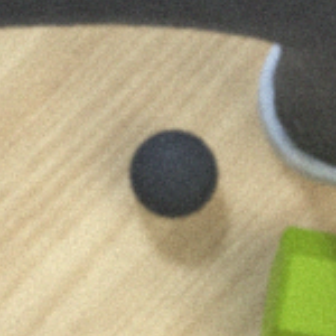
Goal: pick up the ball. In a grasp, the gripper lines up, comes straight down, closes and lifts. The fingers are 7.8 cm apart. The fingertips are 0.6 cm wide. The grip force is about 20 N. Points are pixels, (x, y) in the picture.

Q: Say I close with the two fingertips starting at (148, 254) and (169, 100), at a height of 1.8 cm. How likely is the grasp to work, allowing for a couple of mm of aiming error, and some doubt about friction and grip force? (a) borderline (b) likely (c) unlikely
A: b
